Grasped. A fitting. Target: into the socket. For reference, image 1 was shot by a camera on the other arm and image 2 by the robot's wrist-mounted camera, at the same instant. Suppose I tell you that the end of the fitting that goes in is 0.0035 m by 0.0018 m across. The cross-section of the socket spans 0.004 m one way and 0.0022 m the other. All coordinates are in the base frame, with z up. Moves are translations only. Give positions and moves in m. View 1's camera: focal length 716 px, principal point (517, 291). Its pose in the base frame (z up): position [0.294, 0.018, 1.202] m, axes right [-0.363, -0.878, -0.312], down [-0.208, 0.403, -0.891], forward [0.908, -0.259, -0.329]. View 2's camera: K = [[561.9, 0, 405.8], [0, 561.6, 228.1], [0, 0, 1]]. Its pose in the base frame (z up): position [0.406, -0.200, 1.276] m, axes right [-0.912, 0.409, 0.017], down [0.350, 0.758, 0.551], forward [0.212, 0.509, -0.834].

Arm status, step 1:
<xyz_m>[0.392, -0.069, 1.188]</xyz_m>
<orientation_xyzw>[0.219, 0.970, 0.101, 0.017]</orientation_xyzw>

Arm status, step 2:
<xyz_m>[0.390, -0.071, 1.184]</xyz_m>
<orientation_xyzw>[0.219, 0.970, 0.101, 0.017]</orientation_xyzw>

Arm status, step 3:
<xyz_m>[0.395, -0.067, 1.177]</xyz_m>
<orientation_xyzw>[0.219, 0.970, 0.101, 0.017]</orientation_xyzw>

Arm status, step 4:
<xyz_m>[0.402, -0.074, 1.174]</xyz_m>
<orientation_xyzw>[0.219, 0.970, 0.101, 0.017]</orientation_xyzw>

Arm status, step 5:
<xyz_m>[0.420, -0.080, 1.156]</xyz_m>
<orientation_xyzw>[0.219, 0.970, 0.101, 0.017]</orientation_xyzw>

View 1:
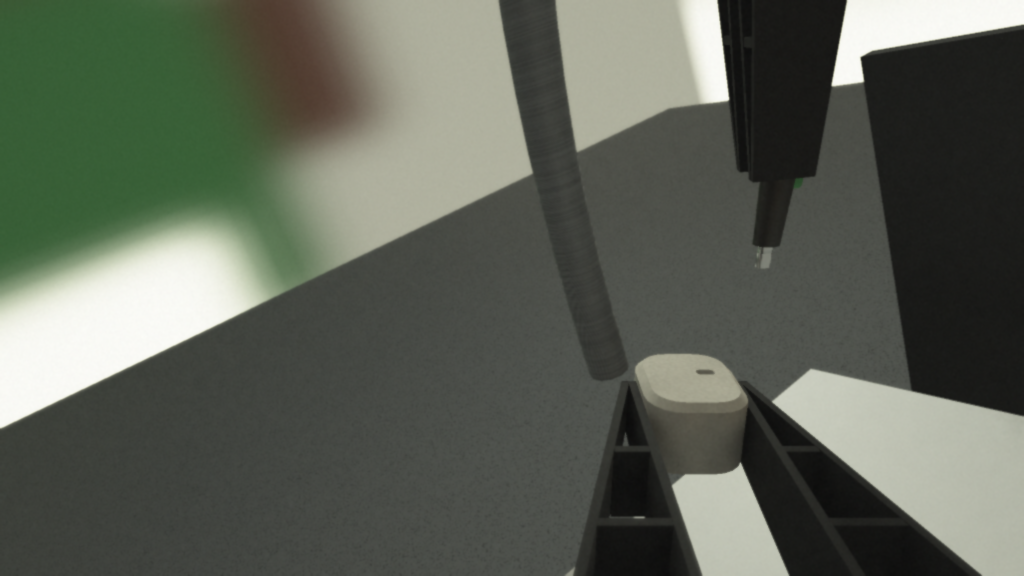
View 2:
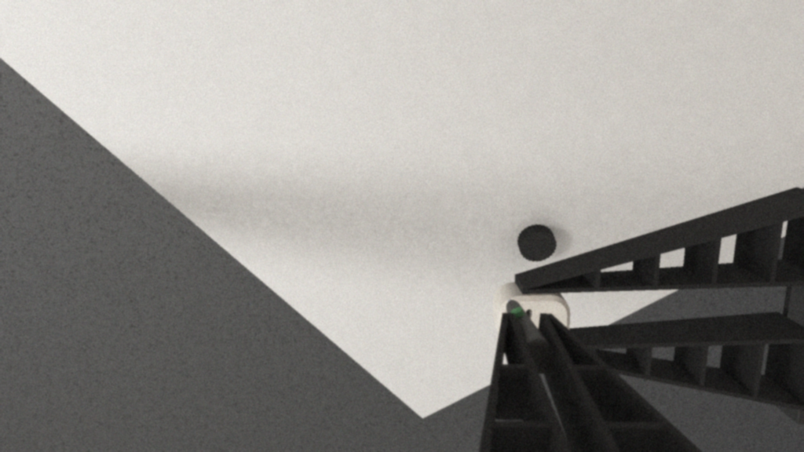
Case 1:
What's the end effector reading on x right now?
0.420
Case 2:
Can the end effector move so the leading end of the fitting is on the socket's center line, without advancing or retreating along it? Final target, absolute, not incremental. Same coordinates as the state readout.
[0.415, -0.064, 1.160]
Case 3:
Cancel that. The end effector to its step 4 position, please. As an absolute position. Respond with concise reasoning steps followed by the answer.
Now at [0.420, -0.080, 1.156]
Move by [-0.018, 0.006, 0.018]
x: 0.420 - 0.018 = 0.402
y: -0.080 + 0.006 = -0.074
z: 1.156 + 0.018 = 1.174
Final answer: [0.402, -0.074, 1.174]
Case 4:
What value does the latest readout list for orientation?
[0.219, 0.970, 0.101, 0.017]
